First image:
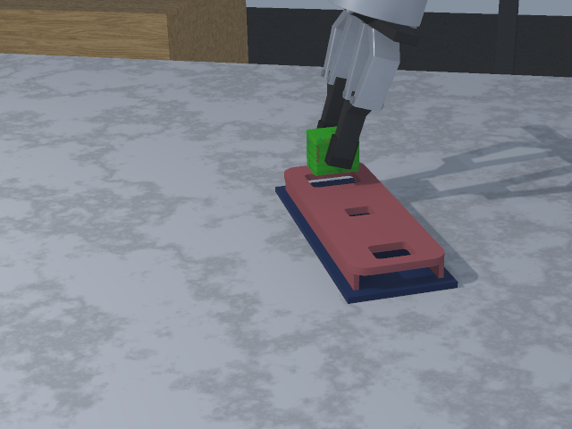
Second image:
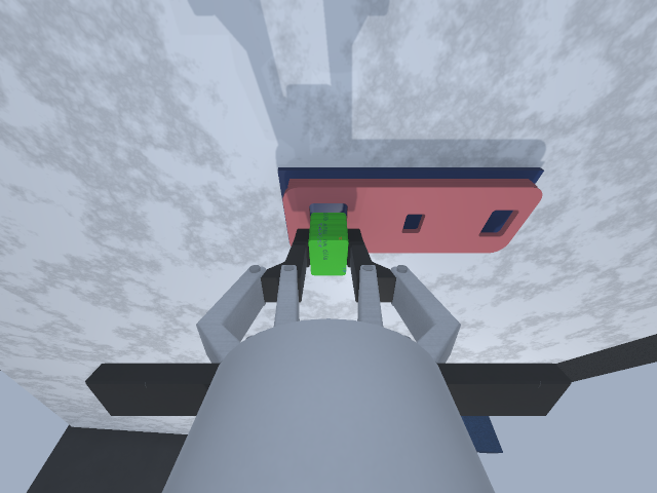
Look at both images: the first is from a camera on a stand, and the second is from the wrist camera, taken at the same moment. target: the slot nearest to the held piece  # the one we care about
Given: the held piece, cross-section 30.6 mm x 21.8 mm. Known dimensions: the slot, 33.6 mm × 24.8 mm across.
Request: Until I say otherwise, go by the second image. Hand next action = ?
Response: It's lined up and straight, so guide it straight in.
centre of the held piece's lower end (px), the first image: x=332, y=167
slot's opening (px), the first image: x=332, y=178
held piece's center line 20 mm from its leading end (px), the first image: x=332, y=139
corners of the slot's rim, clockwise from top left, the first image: x=303, y=174, x=351, y=169, x=362, y=182, x=313, y=187
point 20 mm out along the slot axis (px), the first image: x=332, y=149
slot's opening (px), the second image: x=328, y=224
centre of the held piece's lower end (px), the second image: x=328, y=231
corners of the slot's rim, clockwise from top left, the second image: x=308, y=203, x=348, y=203, x=345, y=242, x=311, y=242
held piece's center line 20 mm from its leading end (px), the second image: x=328, y=253
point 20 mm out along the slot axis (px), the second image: x=328, y=244
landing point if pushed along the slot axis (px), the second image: x=328, y=224
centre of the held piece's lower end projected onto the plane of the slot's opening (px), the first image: x=332, y=178
